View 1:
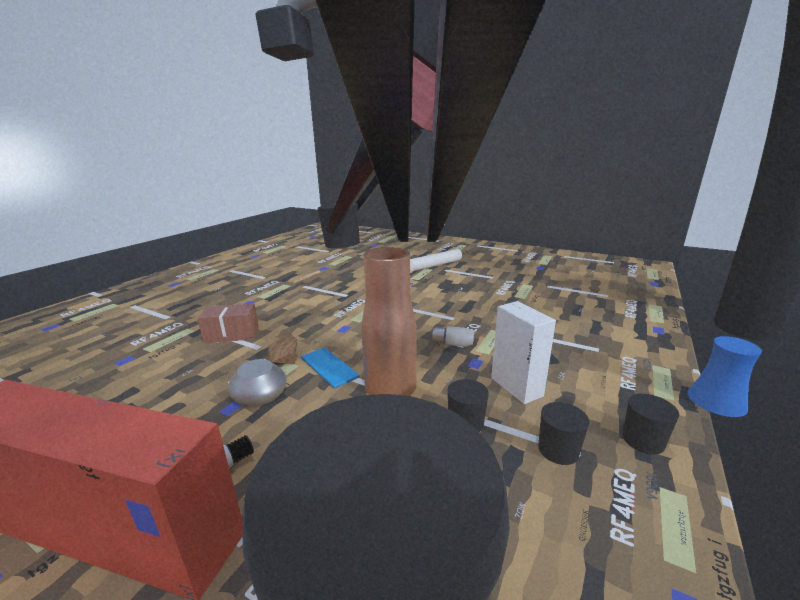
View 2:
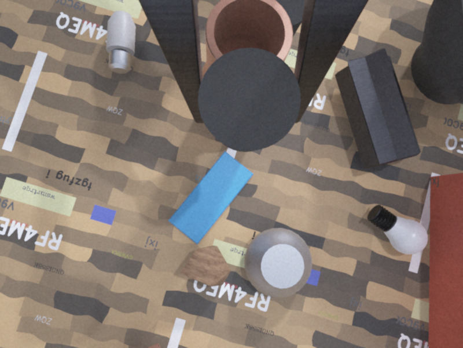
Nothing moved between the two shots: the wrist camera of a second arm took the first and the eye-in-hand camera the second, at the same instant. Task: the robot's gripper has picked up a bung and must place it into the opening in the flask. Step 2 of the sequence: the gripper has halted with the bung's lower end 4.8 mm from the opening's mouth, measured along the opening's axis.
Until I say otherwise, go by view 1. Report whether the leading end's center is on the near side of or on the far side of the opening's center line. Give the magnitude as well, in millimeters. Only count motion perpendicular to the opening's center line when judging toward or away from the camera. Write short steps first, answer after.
View 1: leading end at (342, 244), opening at (386, 253)
View 2: leading end at (245, 116), opening at (249, 32)
Let g be the gap along the axis, d the offset away from view 1's camera, and s the offset to the right in view 1
s ≈ -32.7 mm
In view 1 it looks 7.8 mm out along the axis: 0.96 g + 0.29 d + 0.02 s = 7.8
In view 2 it looks 5.0 mm across the axis (right is positive): -0.87 d - 0.5 s = 5.0
Solving: g = 4.9 mm, d = 13.0 mm
Answer: far side, 13.0 mm
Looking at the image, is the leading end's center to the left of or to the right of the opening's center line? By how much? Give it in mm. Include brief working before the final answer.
Leading end at (342, 244), opening at (386, 253)
Gap along the axis ≈ 4.8 mm
Pushed straight in, it lands at (343, 250)
Its miss has a component of 43.2 px left
Scale that way ≈ 1.32 px/mm
Offset = 43.2 / 1.32 = 32.7 mm
Answer: left, 32.7 mm
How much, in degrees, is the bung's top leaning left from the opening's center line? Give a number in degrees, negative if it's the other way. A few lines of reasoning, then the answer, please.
Leading end at (342, 244)
10 mm back along its center line: (340, 231)
If it were straight, that would be at (341, 231)
The difference has a component of 0.8 px left
At about 1.33 px/mm, that's 0.8 / 1.33 = 0.6 mm
Its top leans asin(0.6 / 10) = 3° that way, so its leading end points right
Answer: +3
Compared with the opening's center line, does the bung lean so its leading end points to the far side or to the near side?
near side
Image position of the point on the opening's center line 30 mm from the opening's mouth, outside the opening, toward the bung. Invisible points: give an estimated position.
(385, 213)
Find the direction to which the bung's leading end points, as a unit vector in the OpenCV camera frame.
[0.09, 0.94, 0.33]
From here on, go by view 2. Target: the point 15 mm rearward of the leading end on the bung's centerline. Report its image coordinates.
(247, 108)
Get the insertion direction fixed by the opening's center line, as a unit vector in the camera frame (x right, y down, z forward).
[-0.06, 0.09, 0.99]
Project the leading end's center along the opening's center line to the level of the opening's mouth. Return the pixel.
(244, 119)
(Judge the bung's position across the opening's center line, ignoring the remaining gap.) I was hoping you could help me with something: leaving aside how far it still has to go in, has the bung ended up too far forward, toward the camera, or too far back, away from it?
forward
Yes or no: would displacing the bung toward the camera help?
No
